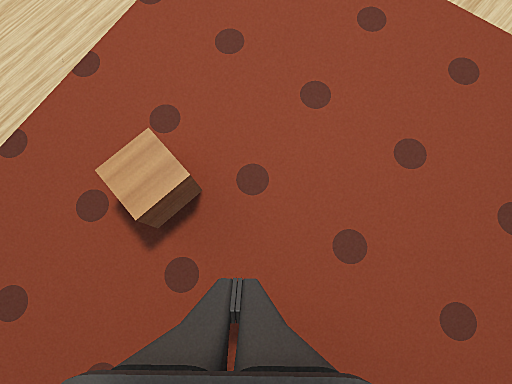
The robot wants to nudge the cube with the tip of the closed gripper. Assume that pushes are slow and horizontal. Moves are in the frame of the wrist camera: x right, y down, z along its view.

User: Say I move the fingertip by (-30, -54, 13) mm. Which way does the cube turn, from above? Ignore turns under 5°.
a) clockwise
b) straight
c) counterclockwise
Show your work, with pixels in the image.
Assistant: The push goes from (238, 283) to (172, 154).
In the image, it goes mostly up.
The center of mass is at (153, 181). Projected to the push's height, it's at (146, 175).
The push's line passes right of the center of mass.
Pushing up, right of the center of mass, turns it counterclockwise.
Answer: c

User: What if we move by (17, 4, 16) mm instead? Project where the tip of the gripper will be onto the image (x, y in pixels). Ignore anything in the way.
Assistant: (276, 283)

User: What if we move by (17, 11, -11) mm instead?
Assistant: (280, 322)
